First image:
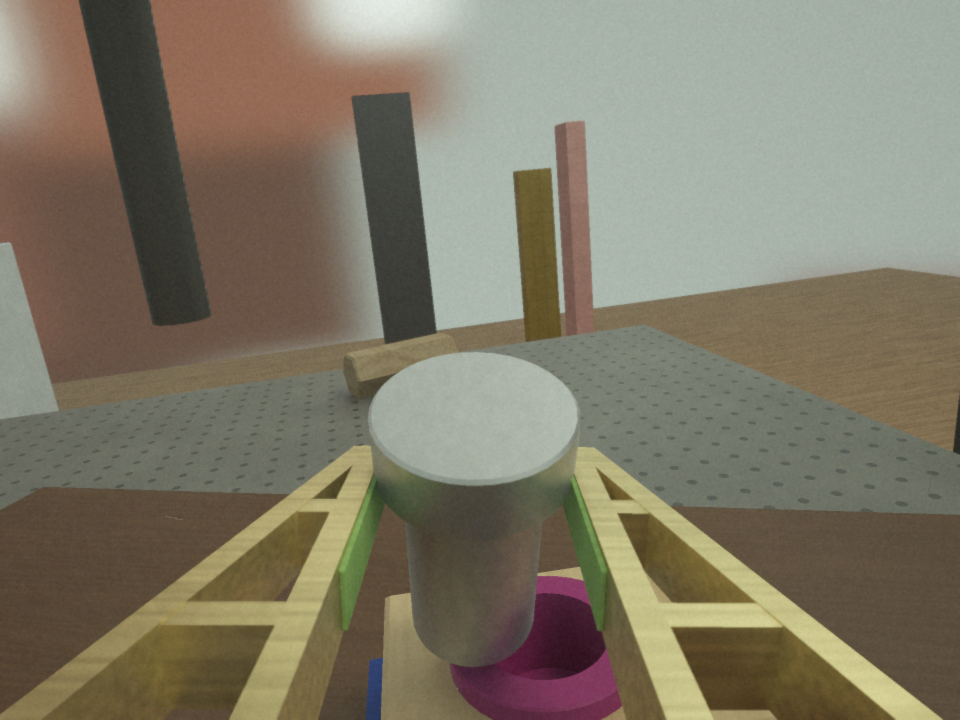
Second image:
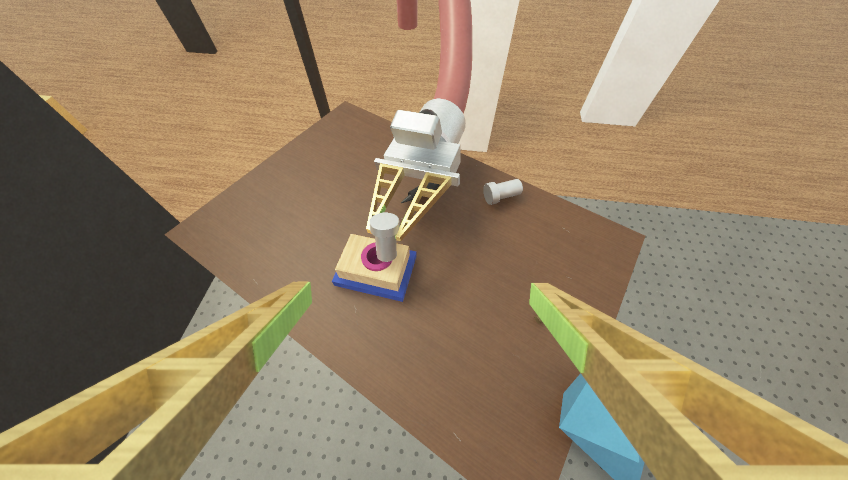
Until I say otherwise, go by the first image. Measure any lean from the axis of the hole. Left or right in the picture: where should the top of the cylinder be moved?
Left
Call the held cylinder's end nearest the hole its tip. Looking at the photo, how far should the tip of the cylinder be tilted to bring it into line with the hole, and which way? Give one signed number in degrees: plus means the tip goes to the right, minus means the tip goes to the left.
5°
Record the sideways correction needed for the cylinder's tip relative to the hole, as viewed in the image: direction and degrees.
Right, 5°
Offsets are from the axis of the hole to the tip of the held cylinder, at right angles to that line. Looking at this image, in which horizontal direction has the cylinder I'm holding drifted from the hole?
To the left.
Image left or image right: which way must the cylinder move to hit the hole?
Image right
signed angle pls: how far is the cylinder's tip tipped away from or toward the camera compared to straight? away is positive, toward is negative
+18°
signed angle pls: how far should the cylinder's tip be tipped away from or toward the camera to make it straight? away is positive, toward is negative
-18°
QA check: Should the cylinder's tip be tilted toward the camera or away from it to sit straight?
The tip should be tilted 18° toward the camera.
